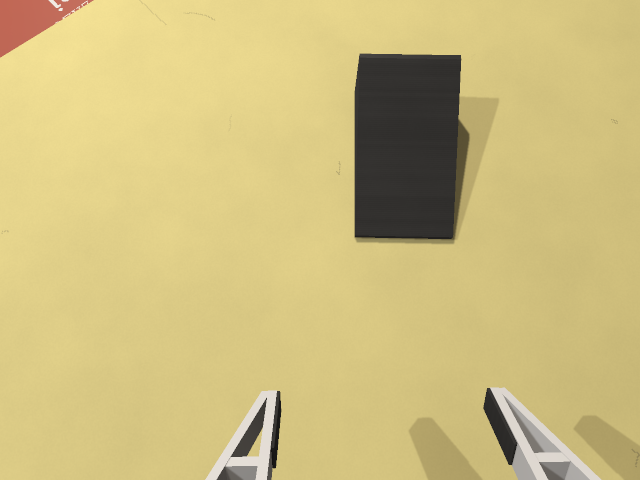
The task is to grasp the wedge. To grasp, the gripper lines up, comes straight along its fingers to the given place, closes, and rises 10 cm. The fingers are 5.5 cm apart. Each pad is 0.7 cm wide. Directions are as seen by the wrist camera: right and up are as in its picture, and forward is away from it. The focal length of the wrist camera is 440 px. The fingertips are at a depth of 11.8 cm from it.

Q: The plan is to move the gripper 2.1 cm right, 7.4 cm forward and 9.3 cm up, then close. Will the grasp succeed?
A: Yes

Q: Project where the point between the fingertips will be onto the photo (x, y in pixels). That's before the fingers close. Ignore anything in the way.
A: (406, 126)

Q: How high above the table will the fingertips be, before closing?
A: 1.3 cm

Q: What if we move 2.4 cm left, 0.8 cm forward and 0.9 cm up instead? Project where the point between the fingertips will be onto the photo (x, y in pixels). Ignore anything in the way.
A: (296, 359)

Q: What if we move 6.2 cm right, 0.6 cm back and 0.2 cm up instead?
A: (628, 399)

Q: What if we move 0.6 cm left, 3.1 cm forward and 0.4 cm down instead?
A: (352, 379)

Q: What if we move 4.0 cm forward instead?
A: (367, 359)

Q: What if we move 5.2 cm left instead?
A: (190, 399)

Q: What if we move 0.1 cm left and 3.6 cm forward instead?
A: (366, 362)

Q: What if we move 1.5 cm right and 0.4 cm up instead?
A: (439, 384)

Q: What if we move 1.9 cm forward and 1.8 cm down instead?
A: (374, 433)
